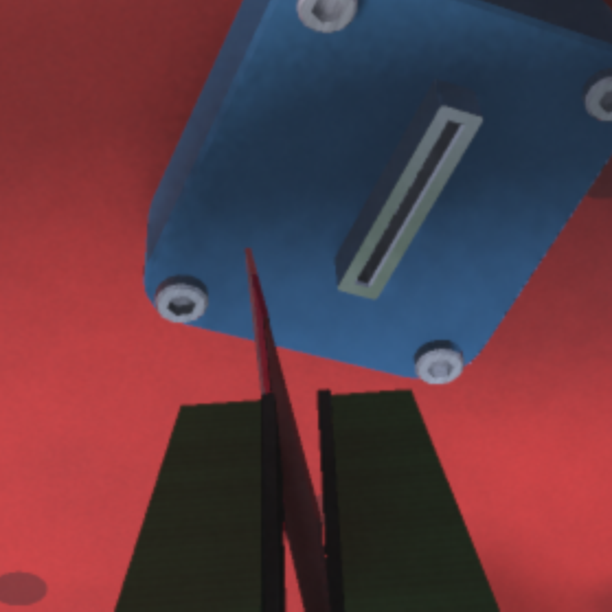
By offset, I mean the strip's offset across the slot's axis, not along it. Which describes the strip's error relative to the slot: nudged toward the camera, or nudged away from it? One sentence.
It's nudged toward the camera.

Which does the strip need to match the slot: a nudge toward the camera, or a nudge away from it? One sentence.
It needs a nudge away from the camera.

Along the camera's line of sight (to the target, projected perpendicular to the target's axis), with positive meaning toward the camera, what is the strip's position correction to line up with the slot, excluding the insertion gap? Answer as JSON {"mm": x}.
{"mm": -8}

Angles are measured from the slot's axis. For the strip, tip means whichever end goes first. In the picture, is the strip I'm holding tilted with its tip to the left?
Yes

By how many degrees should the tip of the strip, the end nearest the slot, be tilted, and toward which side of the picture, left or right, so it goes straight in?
9° to the right

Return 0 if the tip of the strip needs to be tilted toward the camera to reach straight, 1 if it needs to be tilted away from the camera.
0

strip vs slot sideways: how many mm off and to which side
17 mm, left

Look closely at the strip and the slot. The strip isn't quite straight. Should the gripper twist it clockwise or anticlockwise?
clockwise
